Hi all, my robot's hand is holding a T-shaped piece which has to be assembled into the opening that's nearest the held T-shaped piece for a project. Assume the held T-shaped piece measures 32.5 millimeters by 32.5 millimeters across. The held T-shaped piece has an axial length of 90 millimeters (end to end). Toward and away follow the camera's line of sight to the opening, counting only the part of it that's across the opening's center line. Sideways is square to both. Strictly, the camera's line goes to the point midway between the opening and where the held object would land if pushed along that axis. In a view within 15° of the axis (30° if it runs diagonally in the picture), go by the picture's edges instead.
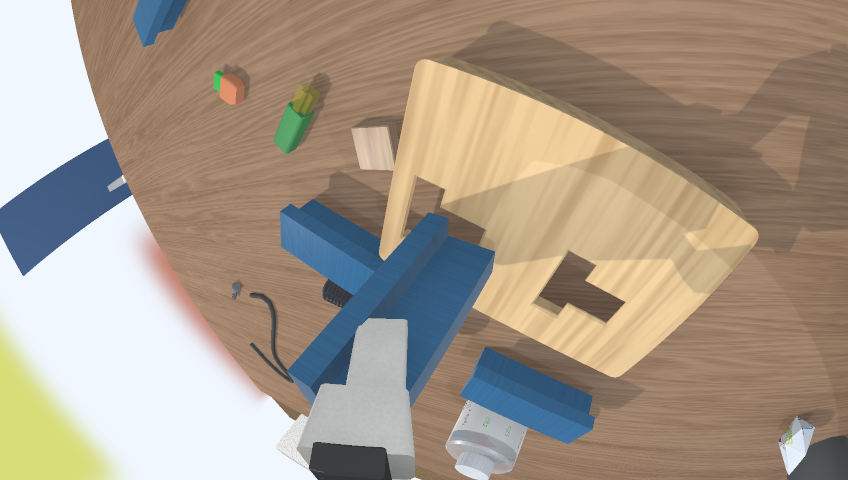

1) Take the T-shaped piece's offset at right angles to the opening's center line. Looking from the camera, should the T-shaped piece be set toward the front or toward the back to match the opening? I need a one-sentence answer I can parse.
It should be set toward the front.
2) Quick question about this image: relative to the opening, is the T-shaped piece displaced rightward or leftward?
It's displaced rightward.
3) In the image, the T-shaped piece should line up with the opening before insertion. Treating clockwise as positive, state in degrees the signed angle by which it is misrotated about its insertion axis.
-13°
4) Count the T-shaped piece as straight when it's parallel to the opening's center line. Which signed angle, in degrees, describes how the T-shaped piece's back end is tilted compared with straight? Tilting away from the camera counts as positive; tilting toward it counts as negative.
+5°
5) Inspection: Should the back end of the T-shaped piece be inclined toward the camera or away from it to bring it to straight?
The back end should be inclined 5° toward the camera.
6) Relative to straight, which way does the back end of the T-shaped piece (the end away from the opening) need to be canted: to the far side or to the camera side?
Camera side
